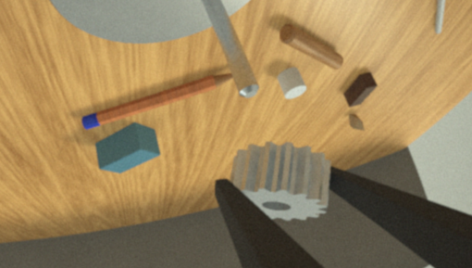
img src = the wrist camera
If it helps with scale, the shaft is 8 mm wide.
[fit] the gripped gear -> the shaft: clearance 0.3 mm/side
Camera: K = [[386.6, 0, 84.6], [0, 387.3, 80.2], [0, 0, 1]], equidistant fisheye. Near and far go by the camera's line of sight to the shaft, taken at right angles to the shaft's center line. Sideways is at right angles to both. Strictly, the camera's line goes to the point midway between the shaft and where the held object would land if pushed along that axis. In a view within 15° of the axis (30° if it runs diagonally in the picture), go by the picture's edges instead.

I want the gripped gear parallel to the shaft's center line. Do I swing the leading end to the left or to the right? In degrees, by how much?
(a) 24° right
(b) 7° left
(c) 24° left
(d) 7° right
c

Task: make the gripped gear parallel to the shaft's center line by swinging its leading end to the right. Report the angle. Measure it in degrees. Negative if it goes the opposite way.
-24

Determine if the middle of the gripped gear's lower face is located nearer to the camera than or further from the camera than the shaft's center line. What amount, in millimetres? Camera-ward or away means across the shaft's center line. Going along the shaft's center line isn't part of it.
16.0 mm nearer

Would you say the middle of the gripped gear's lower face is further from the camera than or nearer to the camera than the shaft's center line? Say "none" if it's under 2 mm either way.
Nearer

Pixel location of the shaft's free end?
(250, 94)

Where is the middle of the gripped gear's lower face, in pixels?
(282, 163)

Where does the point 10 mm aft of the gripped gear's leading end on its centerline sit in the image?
(277, 195)

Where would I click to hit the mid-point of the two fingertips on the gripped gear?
(273, 178)

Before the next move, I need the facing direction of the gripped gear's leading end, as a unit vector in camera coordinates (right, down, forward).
[0.32, -0.83, 0.46]

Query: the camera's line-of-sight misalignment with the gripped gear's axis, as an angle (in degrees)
68

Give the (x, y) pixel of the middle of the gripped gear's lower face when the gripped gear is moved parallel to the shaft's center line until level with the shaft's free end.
(249, 73)

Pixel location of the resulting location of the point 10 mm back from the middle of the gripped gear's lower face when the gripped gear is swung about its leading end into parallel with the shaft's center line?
(292, 195)
